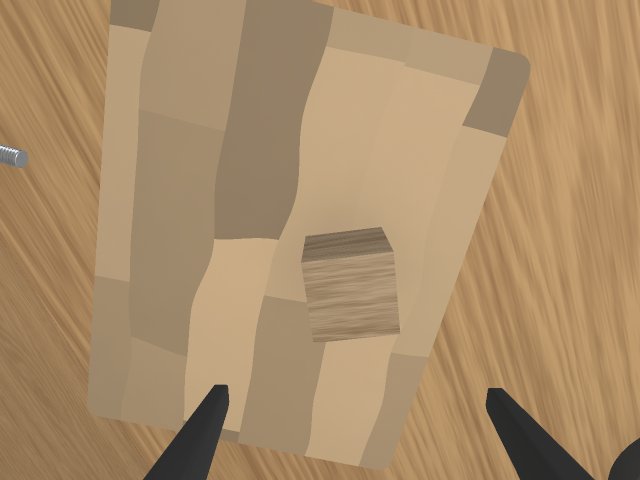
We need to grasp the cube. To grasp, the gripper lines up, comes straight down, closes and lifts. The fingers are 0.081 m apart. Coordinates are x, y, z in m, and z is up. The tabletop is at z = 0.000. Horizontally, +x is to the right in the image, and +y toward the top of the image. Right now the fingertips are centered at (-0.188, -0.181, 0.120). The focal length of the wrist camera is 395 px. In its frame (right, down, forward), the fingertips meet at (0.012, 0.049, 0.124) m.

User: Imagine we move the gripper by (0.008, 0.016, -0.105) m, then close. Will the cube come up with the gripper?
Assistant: Yes.
